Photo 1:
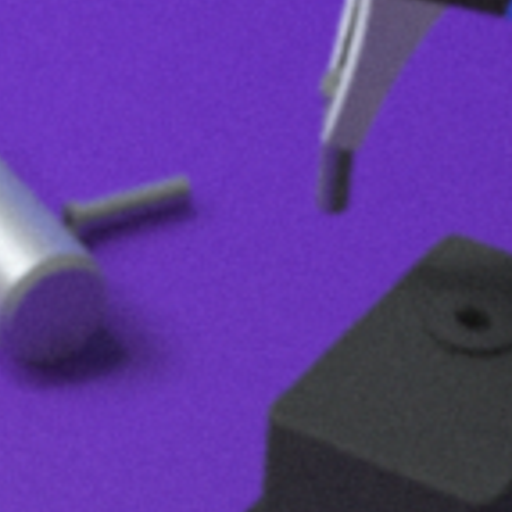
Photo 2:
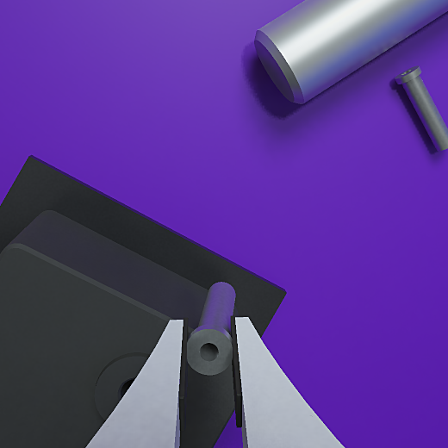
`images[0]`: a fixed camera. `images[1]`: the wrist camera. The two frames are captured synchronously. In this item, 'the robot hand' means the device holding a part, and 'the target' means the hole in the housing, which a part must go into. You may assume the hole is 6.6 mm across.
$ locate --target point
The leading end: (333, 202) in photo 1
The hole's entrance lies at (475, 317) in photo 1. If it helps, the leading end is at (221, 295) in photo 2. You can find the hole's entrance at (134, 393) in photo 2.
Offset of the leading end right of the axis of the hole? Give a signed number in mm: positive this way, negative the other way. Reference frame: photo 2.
21
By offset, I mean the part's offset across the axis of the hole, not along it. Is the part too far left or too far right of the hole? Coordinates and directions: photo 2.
right
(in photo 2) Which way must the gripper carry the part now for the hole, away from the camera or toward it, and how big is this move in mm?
Away from the camera, 26 mm.
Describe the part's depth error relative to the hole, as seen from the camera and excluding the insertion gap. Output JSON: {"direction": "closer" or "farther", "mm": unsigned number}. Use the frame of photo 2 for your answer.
{"direction": "closer", "mm": 26}
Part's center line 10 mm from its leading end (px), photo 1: (337, 160)
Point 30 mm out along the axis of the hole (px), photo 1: (496, 170)
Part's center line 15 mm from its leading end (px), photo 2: (215, 322)
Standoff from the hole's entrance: 9 mm
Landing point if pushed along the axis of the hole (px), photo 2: (217, 281)
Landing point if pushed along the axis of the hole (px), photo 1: (328, 247)
